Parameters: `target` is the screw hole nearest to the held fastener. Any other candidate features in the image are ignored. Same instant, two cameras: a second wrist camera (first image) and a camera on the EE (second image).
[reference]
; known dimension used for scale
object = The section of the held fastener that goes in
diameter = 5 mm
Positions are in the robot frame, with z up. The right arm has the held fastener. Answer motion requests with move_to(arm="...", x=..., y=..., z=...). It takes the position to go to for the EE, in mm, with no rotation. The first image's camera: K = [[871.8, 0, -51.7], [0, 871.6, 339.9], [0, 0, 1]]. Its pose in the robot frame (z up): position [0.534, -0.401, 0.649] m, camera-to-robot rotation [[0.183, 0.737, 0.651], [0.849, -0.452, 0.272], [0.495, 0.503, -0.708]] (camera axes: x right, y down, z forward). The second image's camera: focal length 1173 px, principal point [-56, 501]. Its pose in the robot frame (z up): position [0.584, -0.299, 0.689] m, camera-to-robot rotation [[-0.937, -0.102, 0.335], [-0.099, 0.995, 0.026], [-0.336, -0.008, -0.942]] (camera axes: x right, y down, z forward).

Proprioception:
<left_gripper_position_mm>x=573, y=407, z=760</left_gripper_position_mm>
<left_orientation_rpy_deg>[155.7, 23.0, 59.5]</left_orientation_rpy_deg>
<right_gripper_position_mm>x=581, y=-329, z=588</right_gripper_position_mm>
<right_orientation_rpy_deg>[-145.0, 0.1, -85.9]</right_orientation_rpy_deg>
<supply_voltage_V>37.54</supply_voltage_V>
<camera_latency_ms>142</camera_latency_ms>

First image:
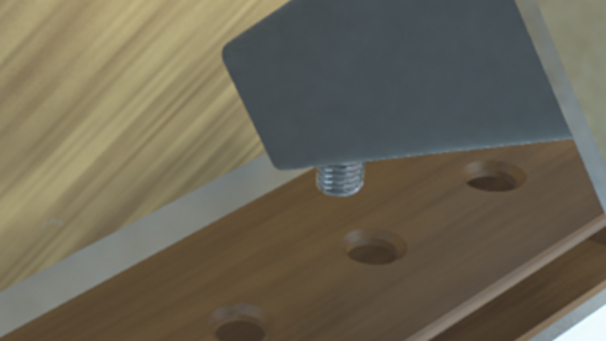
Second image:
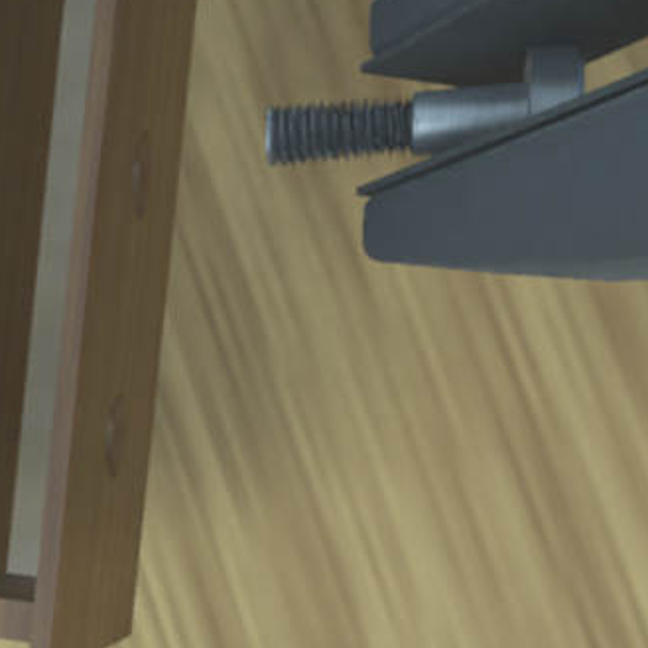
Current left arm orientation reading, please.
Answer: [155.7, 23.0, 59.5]
